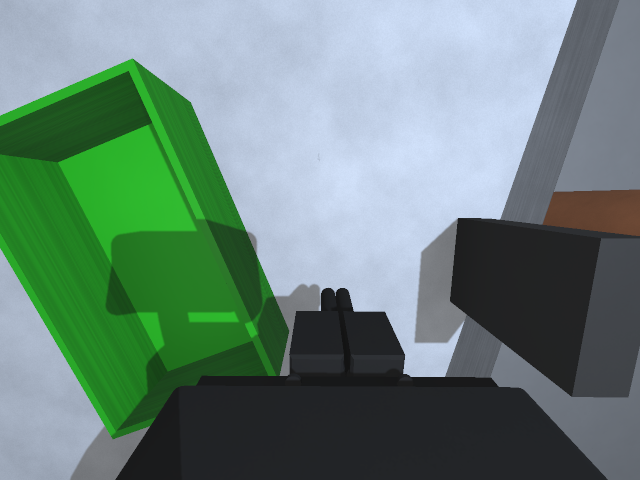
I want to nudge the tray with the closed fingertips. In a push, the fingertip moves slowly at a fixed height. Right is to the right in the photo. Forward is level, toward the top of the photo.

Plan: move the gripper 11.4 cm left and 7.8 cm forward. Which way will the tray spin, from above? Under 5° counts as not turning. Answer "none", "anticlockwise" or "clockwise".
anticlockwise

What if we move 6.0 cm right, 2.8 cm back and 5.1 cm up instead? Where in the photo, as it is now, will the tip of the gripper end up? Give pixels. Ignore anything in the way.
[494, 417]

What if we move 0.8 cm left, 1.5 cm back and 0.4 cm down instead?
[319, 323]
